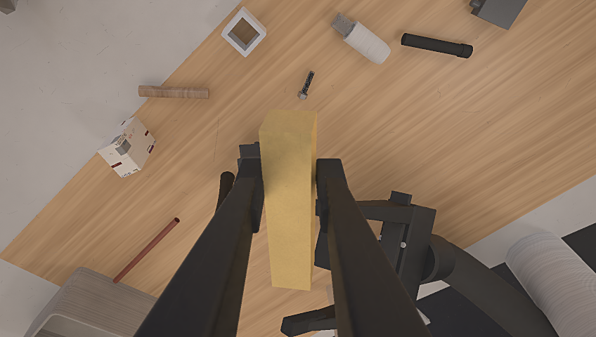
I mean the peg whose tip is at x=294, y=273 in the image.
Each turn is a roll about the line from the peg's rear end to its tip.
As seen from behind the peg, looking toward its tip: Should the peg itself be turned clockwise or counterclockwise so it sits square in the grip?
Counterclockwise
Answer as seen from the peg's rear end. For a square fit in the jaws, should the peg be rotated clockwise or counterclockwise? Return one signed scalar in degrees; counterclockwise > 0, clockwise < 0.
8
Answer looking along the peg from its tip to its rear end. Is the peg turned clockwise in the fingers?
No
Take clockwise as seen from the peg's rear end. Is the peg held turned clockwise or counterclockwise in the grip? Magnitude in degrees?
8° clockwise
